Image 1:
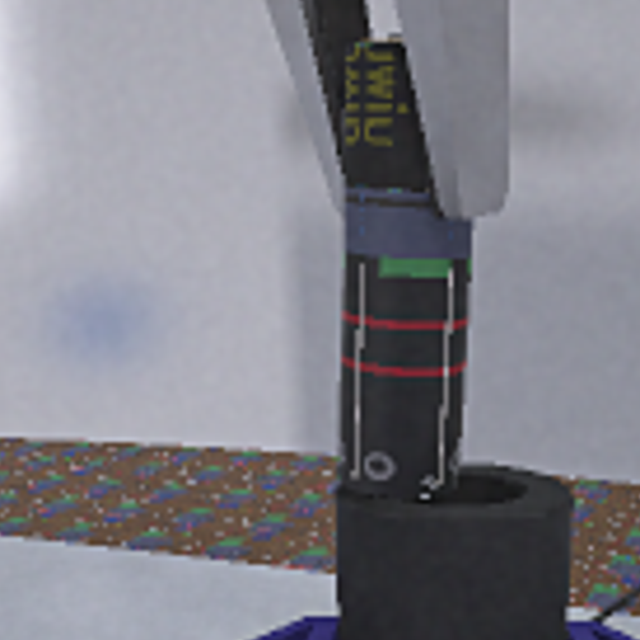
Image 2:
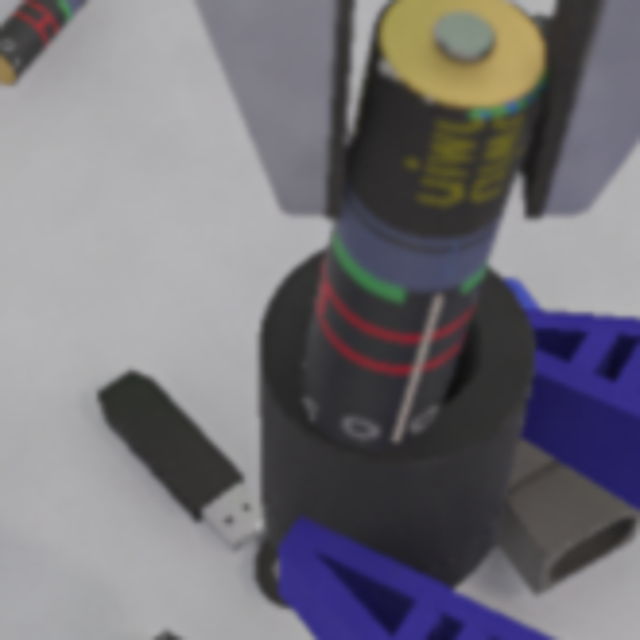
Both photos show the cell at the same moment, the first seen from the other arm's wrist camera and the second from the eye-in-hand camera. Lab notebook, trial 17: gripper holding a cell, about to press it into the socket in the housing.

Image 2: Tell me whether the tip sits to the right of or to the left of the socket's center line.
left
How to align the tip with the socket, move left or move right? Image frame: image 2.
right
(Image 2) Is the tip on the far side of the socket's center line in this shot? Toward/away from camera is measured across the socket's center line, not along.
no
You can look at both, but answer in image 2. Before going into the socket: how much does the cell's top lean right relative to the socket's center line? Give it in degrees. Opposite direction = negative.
6
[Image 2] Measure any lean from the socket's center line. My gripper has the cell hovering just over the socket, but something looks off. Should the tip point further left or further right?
Further right.
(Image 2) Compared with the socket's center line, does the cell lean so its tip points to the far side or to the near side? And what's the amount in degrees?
near side, 1 deg
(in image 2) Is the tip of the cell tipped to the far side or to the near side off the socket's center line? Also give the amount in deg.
near side, 1 deg
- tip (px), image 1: [397, 481]
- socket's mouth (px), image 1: [454, 487]
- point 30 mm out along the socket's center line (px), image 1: [450, 230]
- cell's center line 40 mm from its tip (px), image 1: [410, 135]
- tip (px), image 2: [371, 390]
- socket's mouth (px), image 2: [397, 342]
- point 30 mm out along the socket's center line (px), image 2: [415, 155]
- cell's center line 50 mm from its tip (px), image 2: [462, 43]
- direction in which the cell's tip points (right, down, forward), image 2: [-0.09, 0.54, 0.84]
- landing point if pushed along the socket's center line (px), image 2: [370, 394]
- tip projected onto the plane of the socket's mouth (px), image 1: [397, 488]
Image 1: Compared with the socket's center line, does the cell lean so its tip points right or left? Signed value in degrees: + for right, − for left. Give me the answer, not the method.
-4
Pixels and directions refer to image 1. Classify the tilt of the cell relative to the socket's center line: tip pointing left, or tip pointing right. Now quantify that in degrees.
left, 4 deg
